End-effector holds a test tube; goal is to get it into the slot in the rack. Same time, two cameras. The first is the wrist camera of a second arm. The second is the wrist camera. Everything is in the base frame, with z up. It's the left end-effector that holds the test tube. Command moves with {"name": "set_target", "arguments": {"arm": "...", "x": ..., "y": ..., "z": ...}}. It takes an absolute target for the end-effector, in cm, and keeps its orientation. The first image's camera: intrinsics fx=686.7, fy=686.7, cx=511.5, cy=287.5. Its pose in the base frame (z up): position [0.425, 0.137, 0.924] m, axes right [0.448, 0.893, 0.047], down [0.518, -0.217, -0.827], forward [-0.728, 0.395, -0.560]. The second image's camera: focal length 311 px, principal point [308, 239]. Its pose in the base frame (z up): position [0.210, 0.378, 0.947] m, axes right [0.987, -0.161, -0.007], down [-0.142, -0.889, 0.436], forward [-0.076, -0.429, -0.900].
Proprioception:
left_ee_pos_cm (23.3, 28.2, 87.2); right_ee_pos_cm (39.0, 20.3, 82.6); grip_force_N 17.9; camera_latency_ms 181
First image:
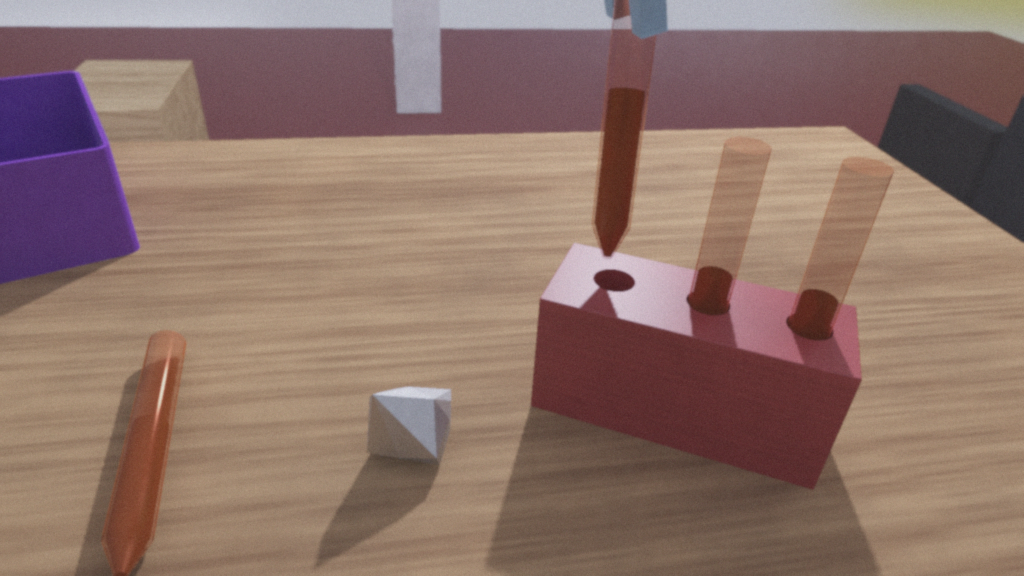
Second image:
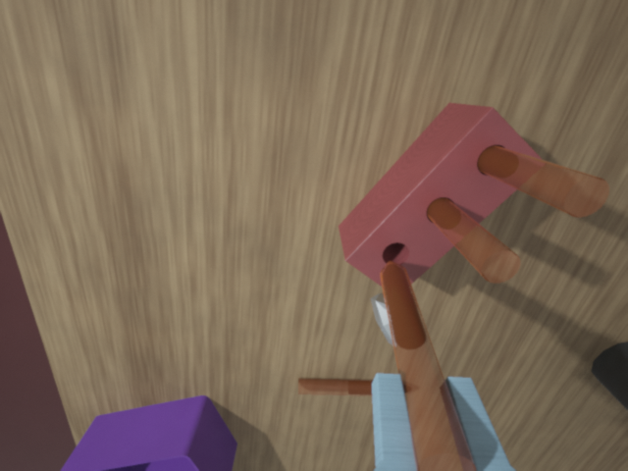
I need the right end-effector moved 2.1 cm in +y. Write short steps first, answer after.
Now at (39.0, 20.3, 82.6)
Move by (0.0, 2.1, 0.0)
x: 39.0 + 0.0 = 39.0
y: 20.3 + 2.1 = 22.4
z: 82.6 + 0.0 = 82.6
Answer: {"name": "set_target", "arguments": {"arm": "right", "x": 39.0, "y": 22.4, "z": 82.6}}
